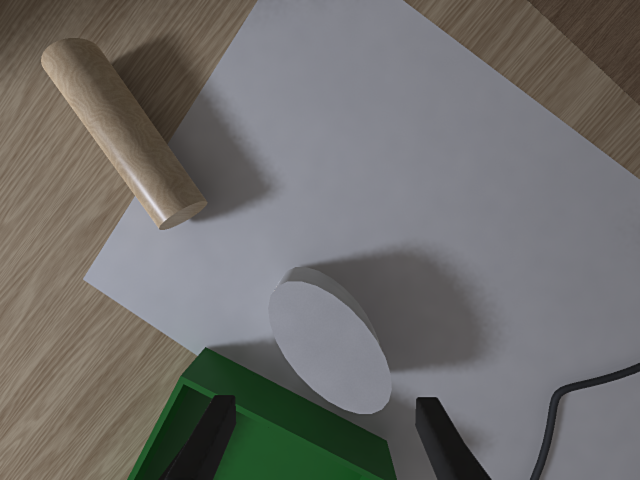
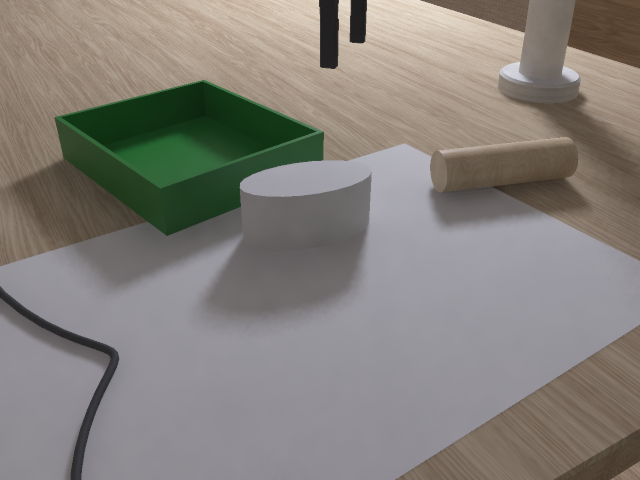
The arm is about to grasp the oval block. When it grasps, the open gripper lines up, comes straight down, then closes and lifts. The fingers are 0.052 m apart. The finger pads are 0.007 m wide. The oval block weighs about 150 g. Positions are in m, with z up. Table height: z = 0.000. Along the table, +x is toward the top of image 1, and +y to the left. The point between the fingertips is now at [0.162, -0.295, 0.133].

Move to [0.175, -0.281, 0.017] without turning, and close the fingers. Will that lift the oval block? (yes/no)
no
